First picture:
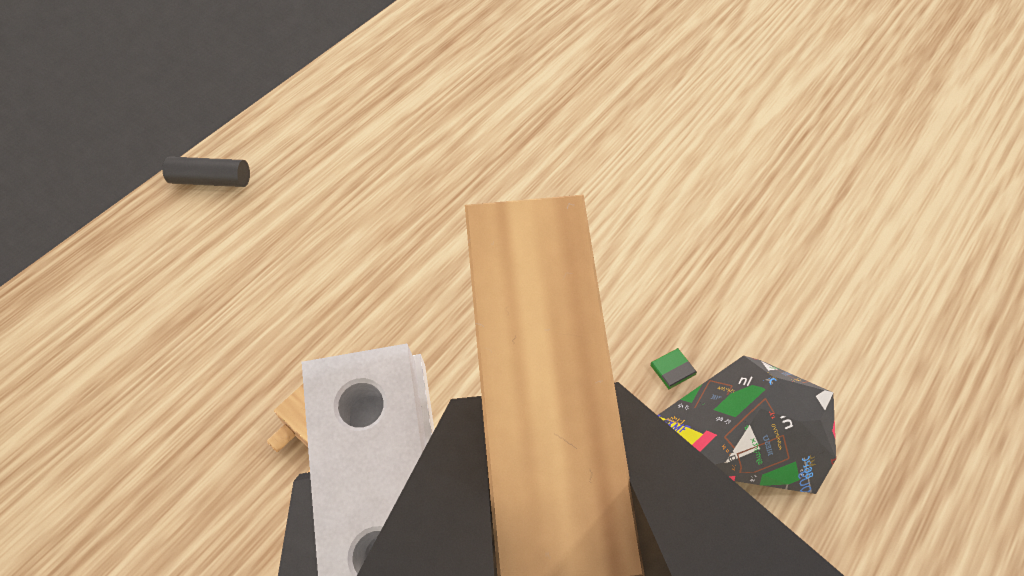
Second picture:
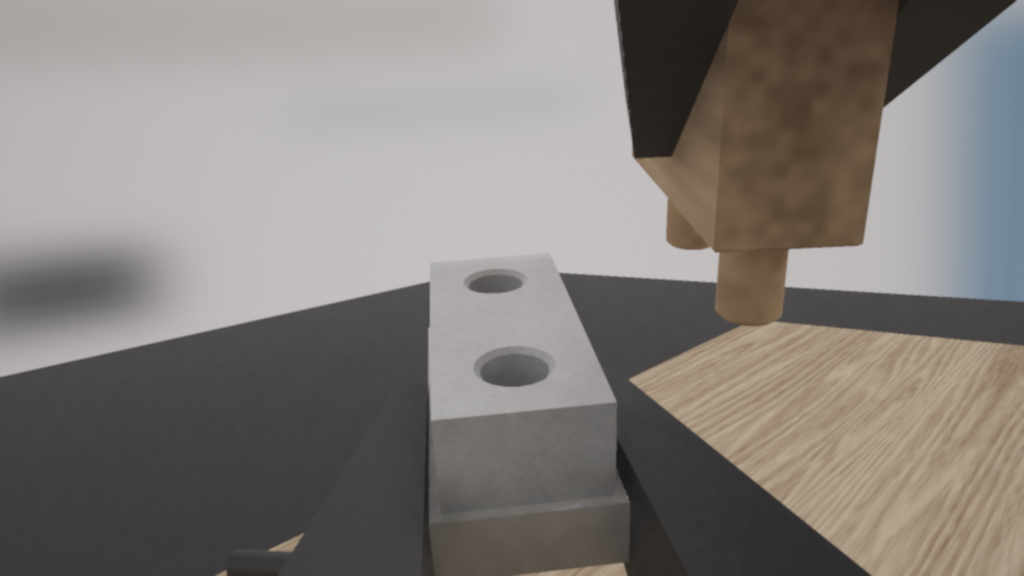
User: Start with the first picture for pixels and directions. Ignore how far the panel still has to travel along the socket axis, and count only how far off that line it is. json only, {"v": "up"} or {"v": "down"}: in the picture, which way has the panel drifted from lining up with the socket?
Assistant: {"v": "up"}

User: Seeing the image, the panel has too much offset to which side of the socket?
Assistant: The right

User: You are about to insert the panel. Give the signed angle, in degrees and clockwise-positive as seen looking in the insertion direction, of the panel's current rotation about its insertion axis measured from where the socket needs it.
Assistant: +5°
